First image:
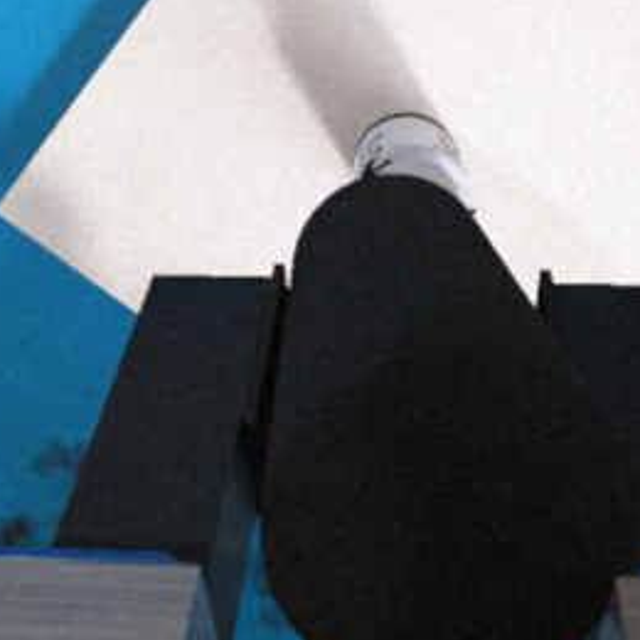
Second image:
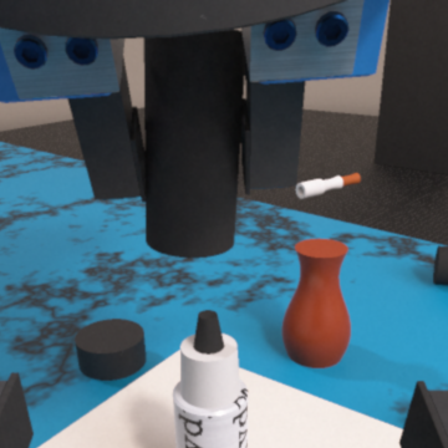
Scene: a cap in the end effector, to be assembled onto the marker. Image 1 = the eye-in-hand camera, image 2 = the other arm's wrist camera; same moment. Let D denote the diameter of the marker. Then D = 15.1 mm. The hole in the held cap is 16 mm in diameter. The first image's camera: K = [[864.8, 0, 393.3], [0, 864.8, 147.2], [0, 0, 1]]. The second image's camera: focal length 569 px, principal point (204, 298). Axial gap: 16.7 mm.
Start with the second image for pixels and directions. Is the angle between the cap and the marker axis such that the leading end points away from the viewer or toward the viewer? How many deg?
0.4° toward
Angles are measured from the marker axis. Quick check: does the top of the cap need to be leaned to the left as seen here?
Yes.
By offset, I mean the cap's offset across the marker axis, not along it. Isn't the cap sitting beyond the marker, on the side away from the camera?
Yes
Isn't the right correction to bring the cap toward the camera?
Yes
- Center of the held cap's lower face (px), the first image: (390, 268)
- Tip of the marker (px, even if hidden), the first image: (417, 254)
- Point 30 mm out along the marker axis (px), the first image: (430, 358)
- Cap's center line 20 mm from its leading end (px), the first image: (409, 347)
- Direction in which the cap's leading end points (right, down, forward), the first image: [-0.08, -0.17, 0.98]
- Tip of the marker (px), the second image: (207, 314)
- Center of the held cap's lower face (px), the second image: (190, 242)
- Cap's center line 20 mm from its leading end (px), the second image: (192, 152)
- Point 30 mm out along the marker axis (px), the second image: (203, 188)
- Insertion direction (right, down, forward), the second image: [0.03, 0.89, 0.45]
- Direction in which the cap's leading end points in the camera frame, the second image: [-0.04, 0.90, 0.44]
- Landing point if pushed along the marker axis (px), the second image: (193, 307)
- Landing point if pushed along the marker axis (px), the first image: (389, 224)
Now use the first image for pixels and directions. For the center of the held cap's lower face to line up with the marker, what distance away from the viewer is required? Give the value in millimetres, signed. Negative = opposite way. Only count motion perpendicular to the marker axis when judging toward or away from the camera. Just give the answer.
4.0
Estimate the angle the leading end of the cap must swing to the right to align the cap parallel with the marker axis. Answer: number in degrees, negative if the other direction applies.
3.9
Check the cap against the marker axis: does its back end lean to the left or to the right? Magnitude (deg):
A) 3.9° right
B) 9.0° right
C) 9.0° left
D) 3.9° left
A
